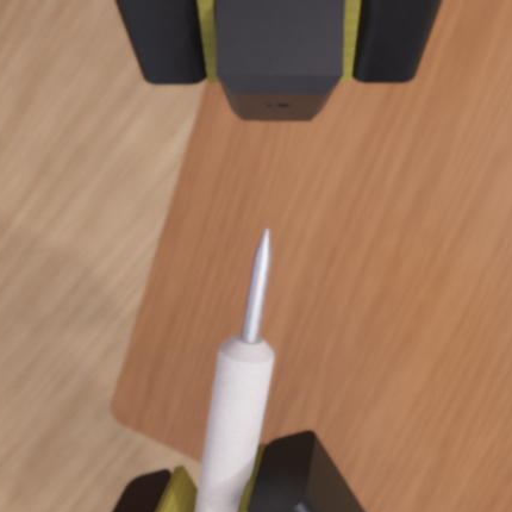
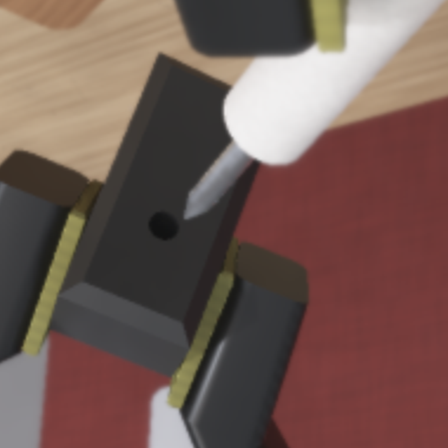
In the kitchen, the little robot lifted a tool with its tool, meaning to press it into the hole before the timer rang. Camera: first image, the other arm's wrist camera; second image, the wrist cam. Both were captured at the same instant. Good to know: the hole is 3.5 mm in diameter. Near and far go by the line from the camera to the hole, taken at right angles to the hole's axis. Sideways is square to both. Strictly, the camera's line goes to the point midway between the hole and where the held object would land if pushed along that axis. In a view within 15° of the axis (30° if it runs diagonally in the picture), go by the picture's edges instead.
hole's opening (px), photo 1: x=277, y=105
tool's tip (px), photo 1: x=267, y=228
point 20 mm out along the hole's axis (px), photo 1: x=277, y=243
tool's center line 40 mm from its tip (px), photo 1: x=227, y=467
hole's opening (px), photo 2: x=163, y=225
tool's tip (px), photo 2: x=185, y=217
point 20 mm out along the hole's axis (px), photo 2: x=194, y=157
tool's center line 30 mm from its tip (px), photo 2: x=323, y=55
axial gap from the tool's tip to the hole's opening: 17.5 mm
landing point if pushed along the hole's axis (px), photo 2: x=159, y=271
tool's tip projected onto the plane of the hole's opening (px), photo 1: x=267, y=99
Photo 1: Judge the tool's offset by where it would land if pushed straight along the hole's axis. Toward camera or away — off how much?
5.4 mm toward the camera.
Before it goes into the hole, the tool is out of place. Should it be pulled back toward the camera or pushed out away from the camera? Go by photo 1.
Pushed out
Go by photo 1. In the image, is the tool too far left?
Yes
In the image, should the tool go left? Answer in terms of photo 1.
No
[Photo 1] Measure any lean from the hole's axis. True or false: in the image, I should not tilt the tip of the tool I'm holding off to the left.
False
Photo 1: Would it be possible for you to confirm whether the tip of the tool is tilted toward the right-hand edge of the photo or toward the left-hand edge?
It is tilted toward the right-hand edge.
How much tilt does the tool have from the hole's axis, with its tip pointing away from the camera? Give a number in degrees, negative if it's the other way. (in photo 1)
-11.8
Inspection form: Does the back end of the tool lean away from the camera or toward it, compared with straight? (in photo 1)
The back end leans 11.8° away from the camera.
